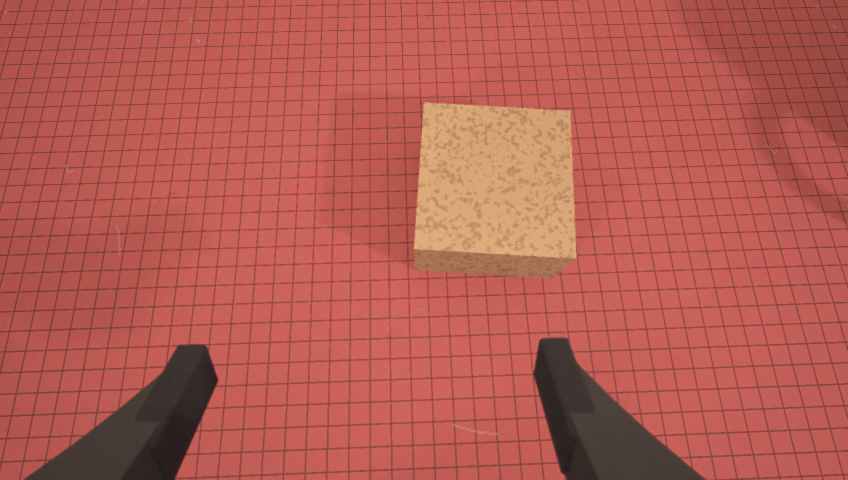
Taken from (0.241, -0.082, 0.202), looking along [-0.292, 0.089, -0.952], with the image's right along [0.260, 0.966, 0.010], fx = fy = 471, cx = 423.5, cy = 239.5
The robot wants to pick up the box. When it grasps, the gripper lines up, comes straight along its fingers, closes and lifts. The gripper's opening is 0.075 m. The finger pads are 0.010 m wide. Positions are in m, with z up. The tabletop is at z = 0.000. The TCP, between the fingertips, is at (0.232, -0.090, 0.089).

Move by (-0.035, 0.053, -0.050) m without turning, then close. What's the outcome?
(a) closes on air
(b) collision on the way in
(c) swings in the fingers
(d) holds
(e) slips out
a

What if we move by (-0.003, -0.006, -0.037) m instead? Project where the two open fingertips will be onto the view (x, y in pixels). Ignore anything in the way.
(242, 365) and (485, 361)

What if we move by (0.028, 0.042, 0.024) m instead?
(418, 450) and (845, 441)
